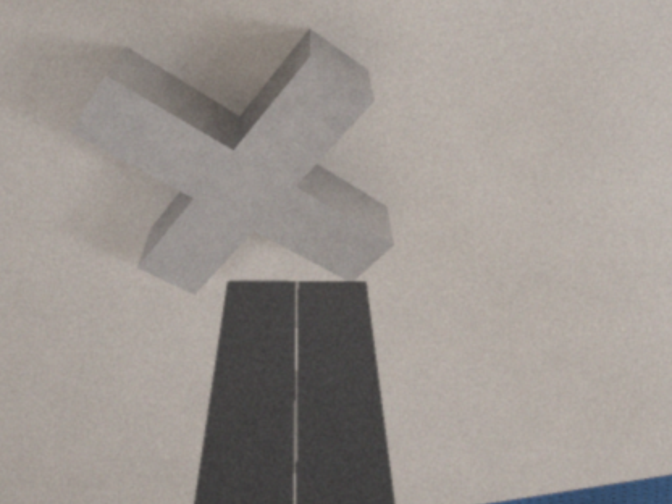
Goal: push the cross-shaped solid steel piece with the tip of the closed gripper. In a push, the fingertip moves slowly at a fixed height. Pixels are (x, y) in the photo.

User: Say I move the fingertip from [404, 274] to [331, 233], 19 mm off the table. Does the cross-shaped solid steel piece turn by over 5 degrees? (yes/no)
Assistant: no
